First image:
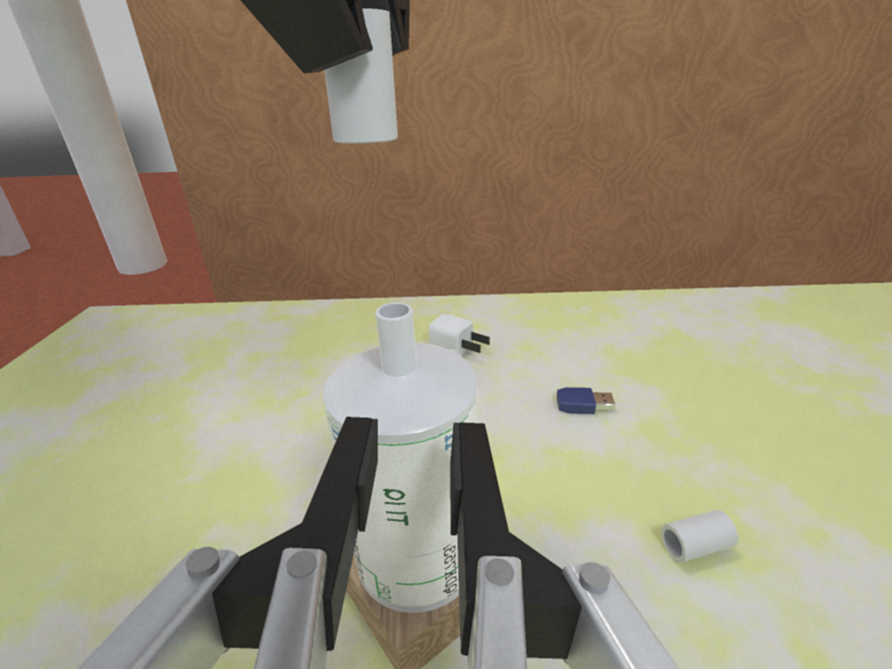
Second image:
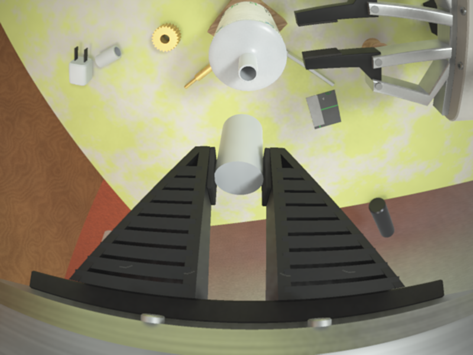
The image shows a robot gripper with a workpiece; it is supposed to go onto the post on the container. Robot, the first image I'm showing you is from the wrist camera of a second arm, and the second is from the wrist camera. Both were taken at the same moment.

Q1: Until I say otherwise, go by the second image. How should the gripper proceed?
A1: Shift the workpiece 2.5 mm right and 3.9 mm toward the camera. Then guide it straight on.
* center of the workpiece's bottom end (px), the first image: [365, 139]
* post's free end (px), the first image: [394, 310]
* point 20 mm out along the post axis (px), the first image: [387, 242]
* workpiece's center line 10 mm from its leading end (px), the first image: [361, 93]
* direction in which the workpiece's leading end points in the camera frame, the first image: [0.02, 0.88, 0.47]
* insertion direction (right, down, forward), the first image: [0.03, 0.87, 0.49]
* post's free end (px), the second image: [248, 73]
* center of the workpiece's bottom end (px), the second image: [242, 130]
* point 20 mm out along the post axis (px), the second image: [248, 91]
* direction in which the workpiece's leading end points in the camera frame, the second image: [0.06, -0.73, 0.68]
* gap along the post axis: 44.7 mm
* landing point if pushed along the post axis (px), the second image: [243, 80]
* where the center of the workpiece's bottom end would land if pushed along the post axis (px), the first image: [384, 305]
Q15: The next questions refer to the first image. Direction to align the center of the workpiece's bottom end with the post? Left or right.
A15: right
